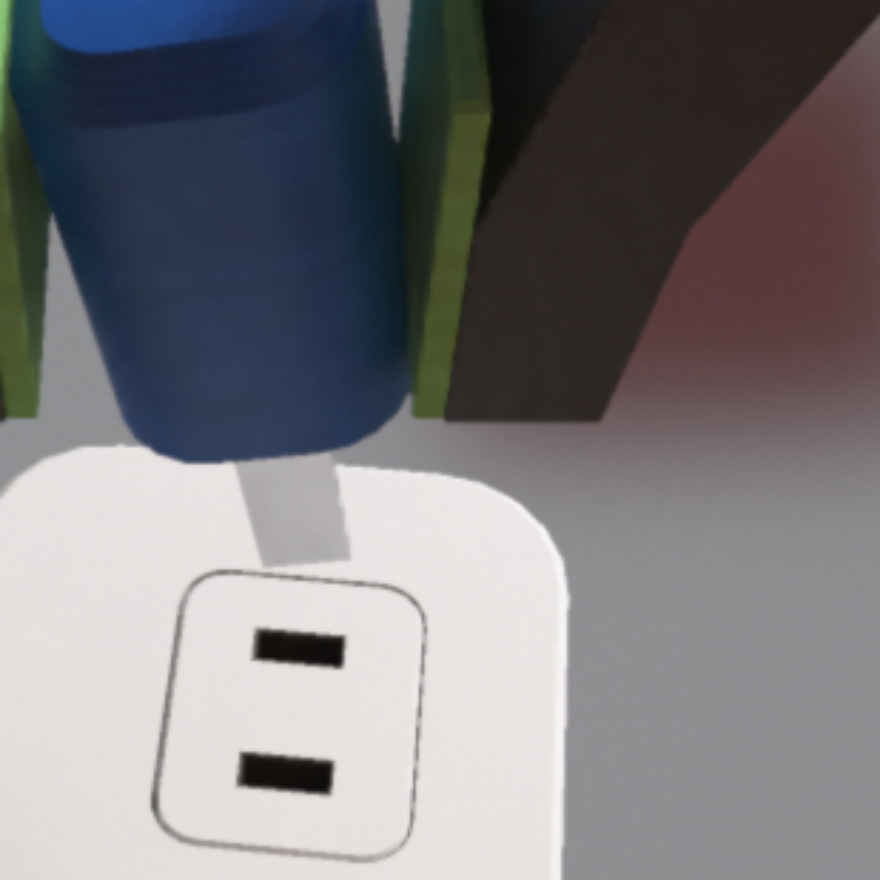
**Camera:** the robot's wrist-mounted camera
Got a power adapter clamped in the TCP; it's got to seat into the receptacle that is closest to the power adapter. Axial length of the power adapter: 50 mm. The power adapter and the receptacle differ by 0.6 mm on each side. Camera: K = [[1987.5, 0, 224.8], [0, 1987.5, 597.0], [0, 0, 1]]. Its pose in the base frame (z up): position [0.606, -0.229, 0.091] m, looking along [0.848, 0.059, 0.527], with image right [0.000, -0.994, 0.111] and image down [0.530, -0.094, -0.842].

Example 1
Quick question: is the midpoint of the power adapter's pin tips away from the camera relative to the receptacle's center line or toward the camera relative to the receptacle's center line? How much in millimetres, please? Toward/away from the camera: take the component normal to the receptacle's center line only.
Toward, 2 mm
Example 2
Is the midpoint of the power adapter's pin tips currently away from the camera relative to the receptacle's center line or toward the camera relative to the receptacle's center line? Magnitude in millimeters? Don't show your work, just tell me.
Toward, 2 mm
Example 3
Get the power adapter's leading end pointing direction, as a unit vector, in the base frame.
[0.99, -0.17, 0.00]
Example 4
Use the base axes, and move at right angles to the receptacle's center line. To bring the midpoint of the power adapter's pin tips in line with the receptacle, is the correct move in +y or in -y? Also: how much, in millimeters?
0 mm
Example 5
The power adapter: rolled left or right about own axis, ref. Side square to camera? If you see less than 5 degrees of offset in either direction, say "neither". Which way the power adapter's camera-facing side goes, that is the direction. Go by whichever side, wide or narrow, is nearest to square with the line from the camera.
Left
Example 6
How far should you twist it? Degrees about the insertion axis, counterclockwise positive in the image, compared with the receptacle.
-6
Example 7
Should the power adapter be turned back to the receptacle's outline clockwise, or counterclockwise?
clockwise
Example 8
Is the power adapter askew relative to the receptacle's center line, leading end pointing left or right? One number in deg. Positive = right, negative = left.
10
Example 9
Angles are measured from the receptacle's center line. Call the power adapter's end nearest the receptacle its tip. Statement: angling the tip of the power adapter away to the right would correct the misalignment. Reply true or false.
false
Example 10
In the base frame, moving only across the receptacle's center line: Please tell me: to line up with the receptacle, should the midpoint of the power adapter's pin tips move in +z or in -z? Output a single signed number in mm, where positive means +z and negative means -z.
2
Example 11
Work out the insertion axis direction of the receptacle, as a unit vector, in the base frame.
[1.00, 0.00, 0.00]
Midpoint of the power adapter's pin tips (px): [305, 485]
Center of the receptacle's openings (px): [292, 709]
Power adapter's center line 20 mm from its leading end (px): [264, 303]
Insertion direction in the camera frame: [0.00, 0.53, 0.85]
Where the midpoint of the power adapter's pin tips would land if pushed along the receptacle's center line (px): [291, 727]
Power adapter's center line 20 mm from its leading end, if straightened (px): [316, 303]
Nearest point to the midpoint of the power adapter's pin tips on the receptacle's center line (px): [306, 465]
